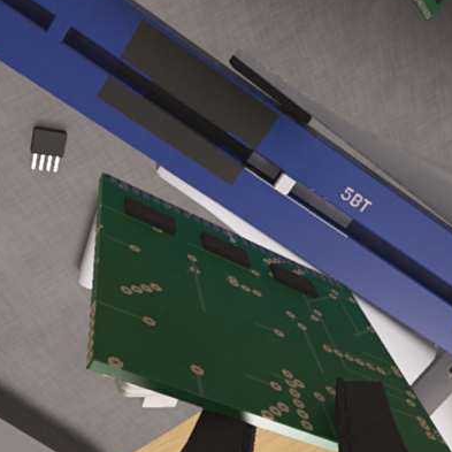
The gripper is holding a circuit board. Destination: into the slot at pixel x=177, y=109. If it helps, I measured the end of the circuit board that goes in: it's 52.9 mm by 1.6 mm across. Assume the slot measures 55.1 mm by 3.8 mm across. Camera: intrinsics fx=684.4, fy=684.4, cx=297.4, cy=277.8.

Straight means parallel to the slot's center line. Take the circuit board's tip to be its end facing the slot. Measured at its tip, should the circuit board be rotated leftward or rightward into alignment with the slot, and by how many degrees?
Rightward, 10°
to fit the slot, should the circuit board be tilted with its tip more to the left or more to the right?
right
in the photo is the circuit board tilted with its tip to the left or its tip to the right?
left
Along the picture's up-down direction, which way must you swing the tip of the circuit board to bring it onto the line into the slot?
Downward
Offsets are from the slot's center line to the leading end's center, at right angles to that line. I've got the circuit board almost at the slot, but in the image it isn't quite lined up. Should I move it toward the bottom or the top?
top
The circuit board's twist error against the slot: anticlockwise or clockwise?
The twist error is anticlockwise.
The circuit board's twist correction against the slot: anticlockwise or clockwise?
The twist correction is clockwise.
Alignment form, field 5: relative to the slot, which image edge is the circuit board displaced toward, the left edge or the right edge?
Right edge
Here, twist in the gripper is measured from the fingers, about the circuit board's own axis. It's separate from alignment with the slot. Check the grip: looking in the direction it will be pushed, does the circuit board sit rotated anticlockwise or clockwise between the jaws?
It sits rotated clockwise between the jaws.
